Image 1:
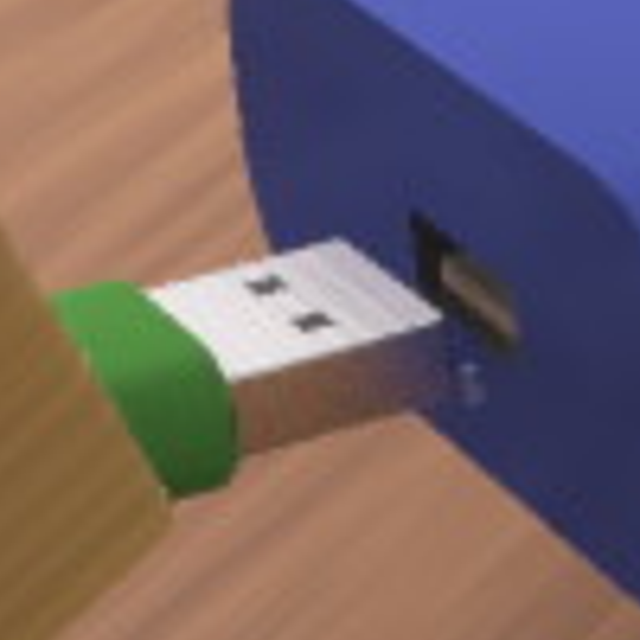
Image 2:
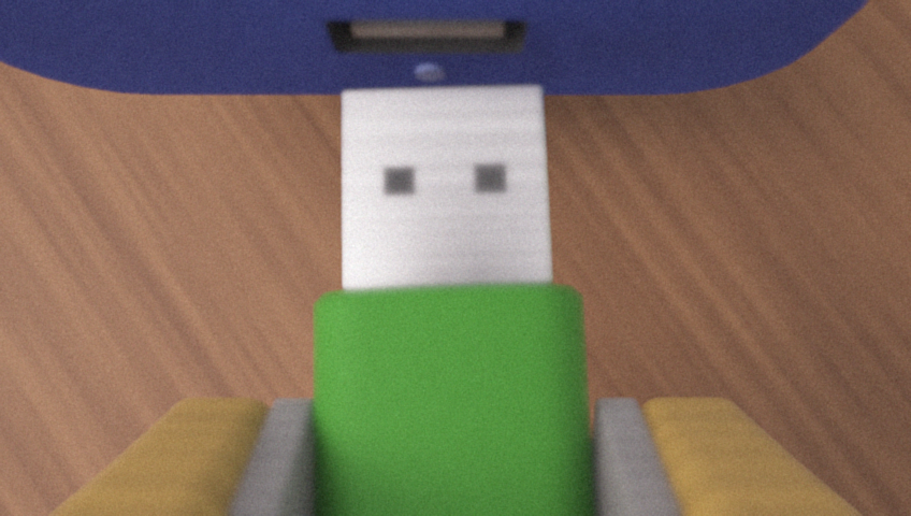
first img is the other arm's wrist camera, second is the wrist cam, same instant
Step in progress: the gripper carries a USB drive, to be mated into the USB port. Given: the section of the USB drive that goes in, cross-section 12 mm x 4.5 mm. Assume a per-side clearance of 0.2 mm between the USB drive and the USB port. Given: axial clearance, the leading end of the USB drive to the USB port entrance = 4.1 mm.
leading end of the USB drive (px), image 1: (398, 316)
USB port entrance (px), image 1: (464, 289)
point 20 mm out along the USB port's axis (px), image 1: (91, 394)
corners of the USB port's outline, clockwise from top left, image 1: (408, 205), (512, 286), (522, 376), (418, 292)
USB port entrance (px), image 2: (427, 37)
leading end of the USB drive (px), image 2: (442, 99)
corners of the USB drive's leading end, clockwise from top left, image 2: (340, 88), (543, 82), (535, 109), (351, 114)
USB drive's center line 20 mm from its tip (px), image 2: (452, 429)
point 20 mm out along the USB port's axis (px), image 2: (425, 358)
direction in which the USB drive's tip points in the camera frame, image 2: [-0.03, -0.99, 0.15]
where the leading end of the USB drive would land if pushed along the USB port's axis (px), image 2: (443, 37)
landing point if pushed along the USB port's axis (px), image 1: (472, 295)

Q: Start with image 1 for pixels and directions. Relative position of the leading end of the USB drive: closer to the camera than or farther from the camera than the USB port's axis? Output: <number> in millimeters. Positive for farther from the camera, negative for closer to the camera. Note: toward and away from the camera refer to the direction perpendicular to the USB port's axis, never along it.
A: -0.9

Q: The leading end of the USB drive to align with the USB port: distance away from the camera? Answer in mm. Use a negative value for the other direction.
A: +0.9

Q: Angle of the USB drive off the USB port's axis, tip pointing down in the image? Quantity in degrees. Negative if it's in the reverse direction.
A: 0

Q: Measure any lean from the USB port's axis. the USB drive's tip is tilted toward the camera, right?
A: no

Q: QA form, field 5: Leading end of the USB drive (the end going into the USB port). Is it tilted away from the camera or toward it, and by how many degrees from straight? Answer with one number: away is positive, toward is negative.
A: 2°
